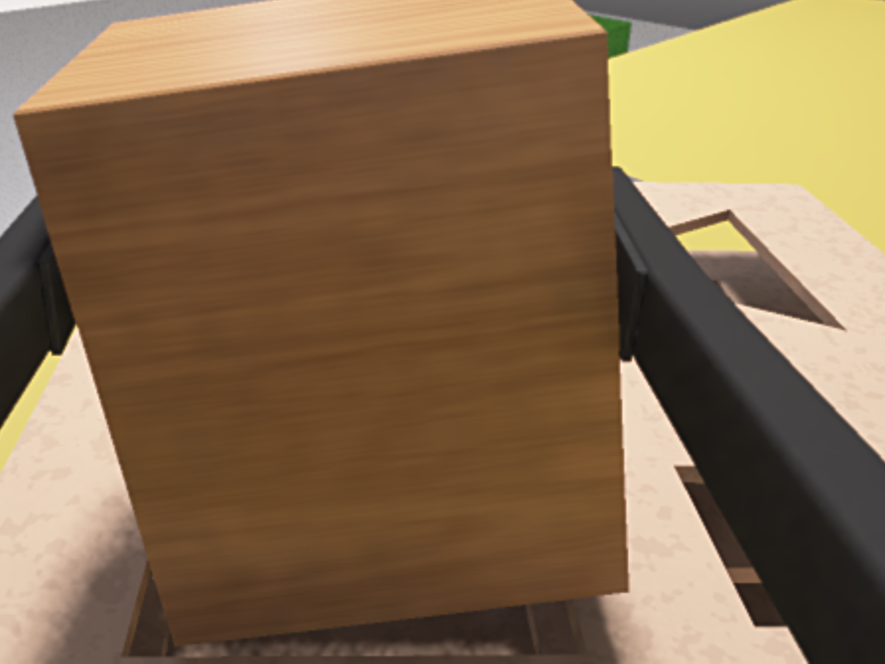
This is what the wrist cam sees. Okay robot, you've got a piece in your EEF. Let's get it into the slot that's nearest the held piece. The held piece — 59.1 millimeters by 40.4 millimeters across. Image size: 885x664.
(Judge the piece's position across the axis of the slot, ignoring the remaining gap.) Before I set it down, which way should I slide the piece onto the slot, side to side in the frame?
Left

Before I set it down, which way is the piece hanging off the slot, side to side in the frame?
Right

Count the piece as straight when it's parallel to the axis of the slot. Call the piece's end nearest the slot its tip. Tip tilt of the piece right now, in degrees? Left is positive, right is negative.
-9°

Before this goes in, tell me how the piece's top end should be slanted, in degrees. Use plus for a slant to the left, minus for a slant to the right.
-9°
